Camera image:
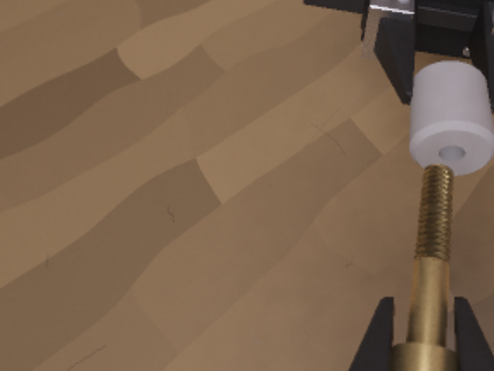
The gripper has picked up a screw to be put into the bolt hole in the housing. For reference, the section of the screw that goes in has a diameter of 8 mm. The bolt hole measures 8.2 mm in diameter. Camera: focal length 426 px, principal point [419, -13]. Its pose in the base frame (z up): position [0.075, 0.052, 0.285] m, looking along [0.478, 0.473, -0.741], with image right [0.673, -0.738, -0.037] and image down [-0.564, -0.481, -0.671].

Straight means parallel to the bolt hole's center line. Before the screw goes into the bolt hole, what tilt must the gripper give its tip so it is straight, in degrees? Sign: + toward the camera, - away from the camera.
-3.6°
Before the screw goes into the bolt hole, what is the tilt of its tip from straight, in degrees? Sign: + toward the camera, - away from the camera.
+3.6°
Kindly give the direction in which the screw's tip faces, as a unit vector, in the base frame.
[0.79, 0.59, -0.16]
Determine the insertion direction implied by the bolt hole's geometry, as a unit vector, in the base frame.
[0.72, 0.66, -0.23]
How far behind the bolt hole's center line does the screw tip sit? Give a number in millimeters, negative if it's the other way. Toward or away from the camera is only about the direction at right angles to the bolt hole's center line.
-17
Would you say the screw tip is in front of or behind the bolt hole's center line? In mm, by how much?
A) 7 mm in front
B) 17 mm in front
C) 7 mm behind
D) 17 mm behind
B
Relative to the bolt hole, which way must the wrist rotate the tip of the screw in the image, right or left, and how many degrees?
Left, 6.1 degrees
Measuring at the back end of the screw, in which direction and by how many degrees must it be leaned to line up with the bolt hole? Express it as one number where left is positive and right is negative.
-6.1°
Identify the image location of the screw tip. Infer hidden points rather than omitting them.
[438, 171]
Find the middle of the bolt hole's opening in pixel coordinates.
[452, 153]
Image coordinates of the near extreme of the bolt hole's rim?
[451, 145]
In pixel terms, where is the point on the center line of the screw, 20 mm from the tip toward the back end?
[432, 258]
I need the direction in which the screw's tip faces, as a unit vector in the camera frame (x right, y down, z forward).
[0.10, -0.62, 0.78]
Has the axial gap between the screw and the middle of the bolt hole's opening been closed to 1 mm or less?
No
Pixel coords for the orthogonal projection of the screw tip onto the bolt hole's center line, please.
[455, 205]
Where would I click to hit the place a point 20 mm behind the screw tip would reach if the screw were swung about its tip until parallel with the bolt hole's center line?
[441, 256]
